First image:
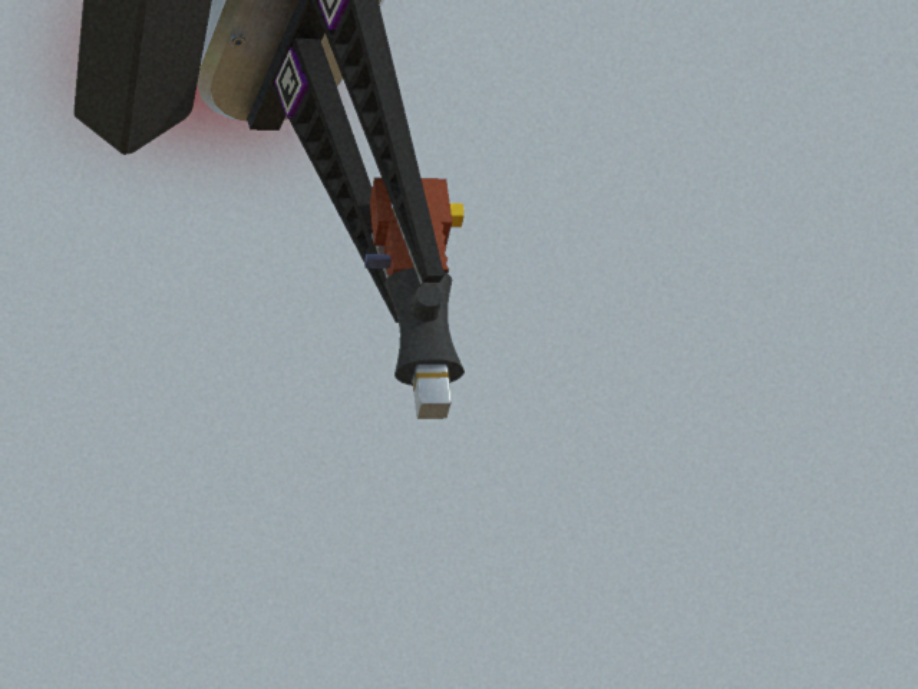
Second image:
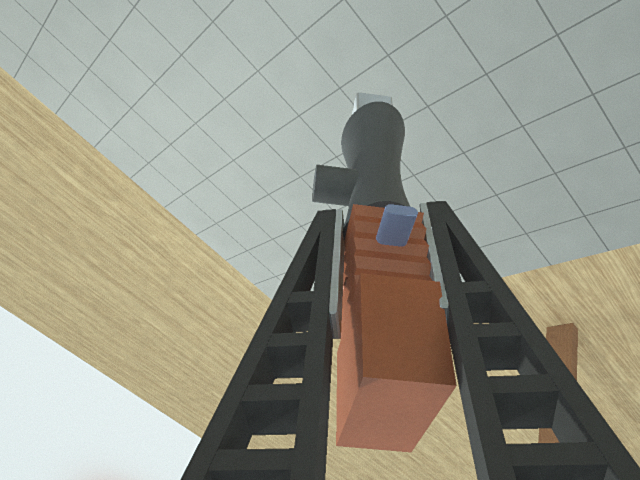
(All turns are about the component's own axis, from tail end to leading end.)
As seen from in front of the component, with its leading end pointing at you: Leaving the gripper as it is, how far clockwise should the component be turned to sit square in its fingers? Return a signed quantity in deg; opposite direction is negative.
+15
